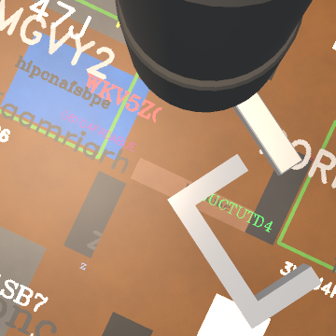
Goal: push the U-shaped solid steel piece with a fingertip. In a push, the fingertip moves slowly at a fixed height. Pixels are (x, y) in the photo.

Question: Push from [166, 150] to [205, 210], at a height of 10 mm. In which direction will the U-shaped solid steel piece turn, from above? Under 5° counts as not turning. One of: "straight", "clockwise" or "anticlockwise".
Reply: straight

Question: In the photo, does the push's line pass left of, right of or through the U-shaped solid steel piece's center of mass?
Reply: Through it

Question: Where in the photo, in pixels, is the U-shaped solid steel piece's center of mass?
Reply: [232, 247]

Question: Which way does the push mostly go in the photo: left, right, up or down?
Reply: down
